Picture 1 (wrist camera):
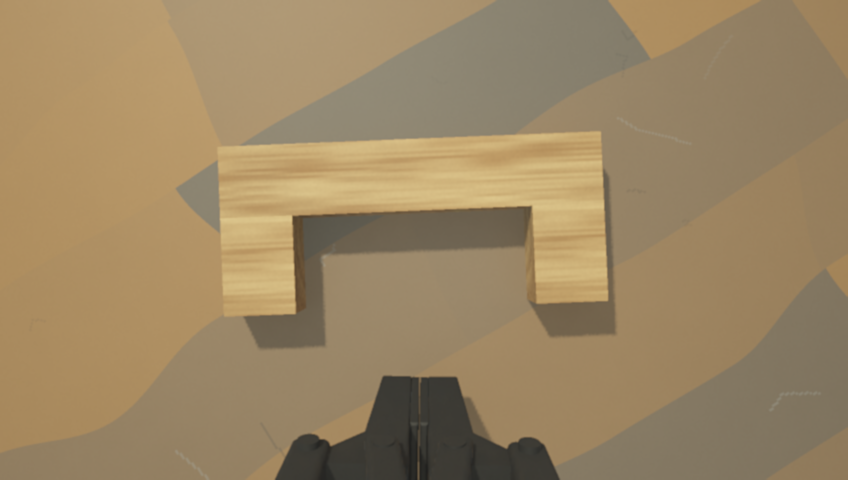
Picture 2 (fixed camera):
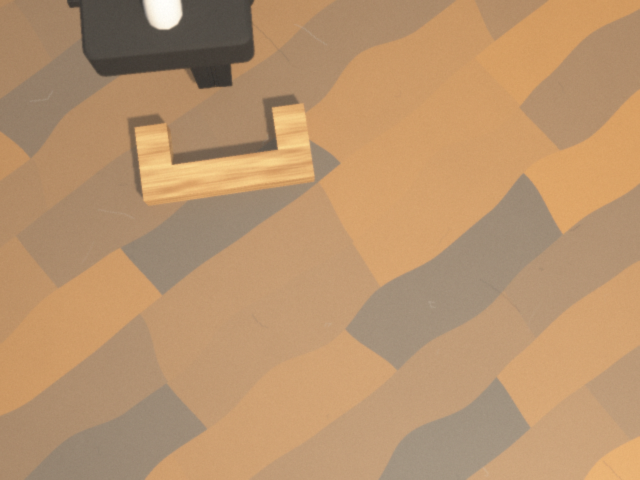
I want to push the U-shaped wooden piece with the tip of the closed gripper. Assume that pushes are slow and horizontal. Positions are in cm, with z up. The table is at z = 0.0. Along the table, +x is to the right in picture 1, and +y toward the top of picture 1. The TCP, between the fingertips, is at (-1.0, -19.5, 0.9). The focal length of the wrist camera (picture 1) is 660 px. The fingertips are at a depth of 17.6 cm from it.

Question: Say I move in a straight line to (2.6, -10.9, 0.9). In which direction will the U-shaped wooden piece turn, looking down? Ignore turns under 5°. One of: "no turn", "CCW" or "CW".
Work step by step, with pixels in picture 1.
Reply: The push goes from (419, 417) to (554, 95).
In picture 1, it goes mostly up.
The center of mass is at (412, 205).
The push's line passes right of the center of mass.
Pushing up, right of the center of mass, turns it counterclockwise.
Answer: CCW

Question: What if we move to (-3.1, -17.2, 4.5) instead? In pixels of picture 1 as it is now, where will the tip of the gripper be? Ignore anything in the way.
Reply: (321, 353)

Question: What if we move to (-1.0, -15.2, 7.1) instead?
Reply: (417, 259)

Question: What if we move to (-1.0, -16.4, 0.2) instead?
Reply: (419, 299)
